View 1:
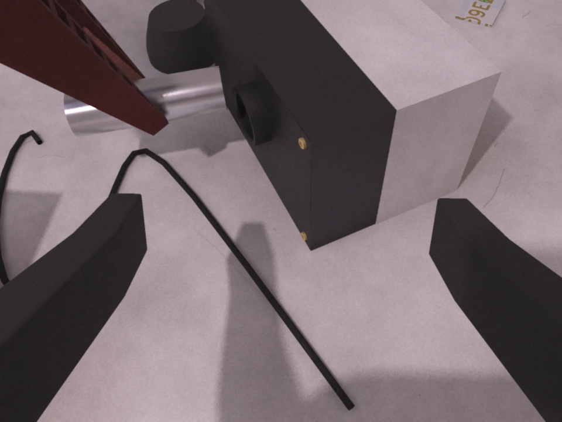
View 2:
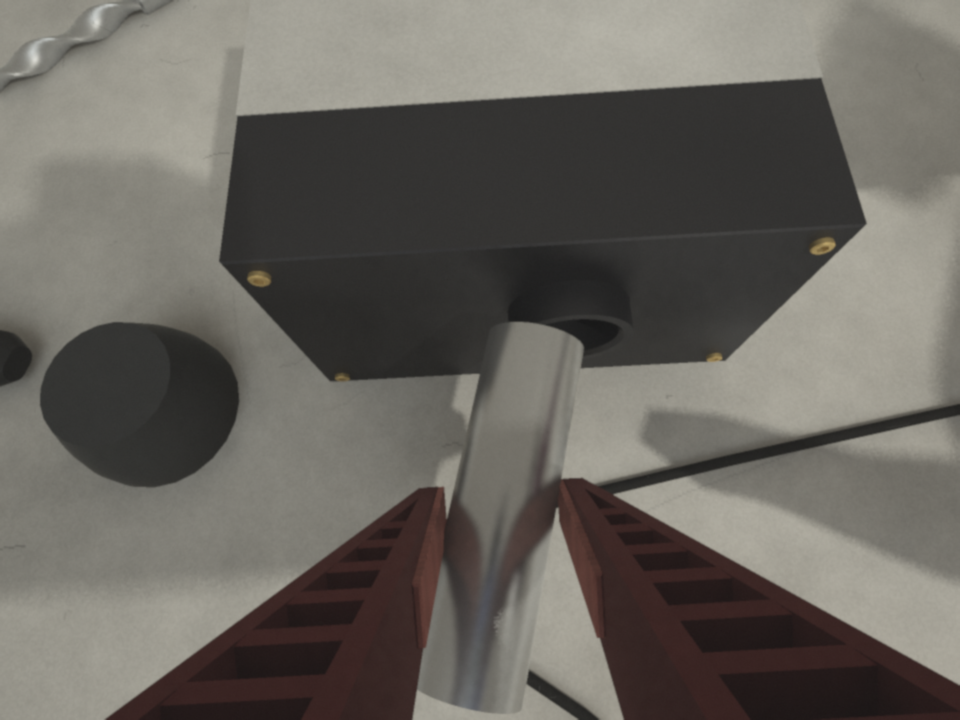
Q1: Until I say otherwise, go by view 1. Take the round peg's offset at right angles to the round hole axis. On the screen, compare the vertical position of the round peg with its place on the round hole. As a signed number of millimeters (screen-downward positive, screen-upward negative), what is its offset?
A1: -14 mm
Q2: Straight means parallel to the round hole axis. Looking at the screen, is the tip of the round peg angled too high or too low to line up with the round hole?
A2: Too low
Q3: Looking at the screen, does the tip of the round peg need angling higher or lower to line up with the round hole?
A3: Higher
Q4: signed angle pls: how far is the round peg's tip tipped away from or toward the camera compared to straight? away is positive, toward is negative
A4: -12.0°
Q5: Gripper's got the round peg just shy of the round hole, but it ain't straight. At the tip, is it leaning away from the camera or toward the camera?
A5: Toward
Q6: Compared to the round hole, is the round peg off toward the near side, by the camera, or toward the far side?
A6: Toward the near side, 1 mm.
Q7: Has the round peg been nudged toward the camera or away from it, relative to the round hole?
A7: Toward it
